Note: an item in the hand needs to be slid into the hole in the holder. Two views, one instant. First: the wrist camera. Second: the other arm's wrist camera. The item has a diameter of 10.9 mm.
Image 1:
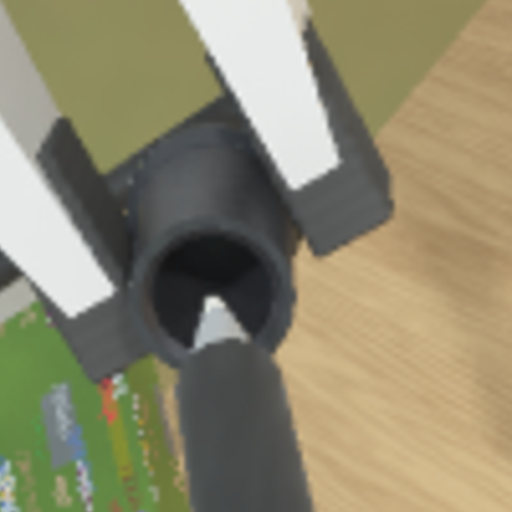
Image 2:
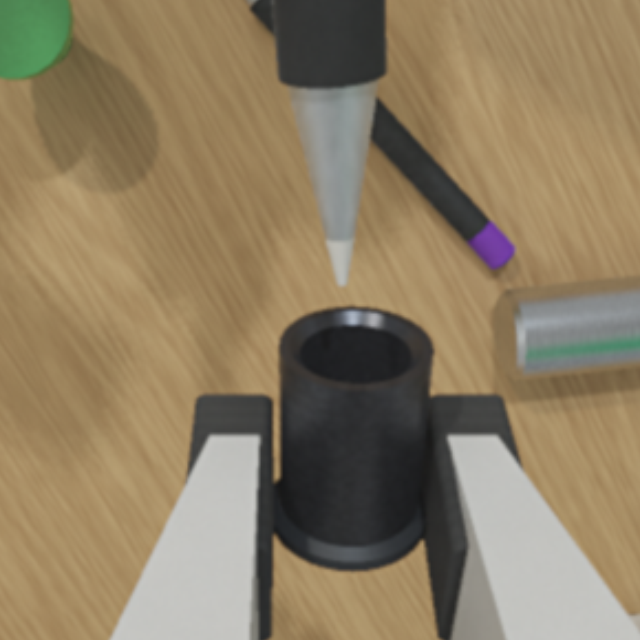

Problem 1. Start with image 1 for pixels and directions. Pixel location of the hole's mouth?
[212, 299]
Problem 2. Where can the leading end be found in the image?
[212, 300]
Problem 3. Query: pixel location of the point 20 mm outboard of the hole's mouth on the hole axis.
[209, 372]
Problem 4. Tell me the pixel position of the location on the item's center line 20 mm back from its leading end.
[227, 377]
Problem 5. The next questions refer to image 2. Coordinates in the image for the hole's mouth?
[356, 345]
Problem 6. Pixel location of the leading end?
[342, 283]
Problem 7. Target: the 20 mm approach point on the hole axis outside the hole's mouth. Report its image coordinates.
[363, 192]
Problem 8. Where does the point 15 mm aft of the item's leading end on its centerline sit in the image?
[336, 154]
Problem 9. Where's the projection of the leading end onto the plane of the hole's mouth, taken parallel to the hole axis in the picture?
[339, 360]
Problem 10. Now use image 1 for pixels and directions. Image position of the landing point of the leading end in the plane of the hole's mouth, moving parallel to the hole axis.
[214, 264]
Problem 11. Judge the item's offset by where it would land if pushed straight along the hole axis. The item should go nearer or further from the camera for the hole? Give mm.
Further, 4 mm.
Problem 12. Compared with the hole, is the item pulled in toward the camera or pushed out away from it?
Pulled in
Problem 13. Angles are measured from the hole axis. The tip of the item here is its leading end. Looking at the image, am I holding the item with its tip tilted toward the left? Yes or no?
Yes
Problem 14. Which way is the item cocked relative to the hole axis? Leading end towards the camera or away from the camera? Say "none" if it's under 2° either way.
none
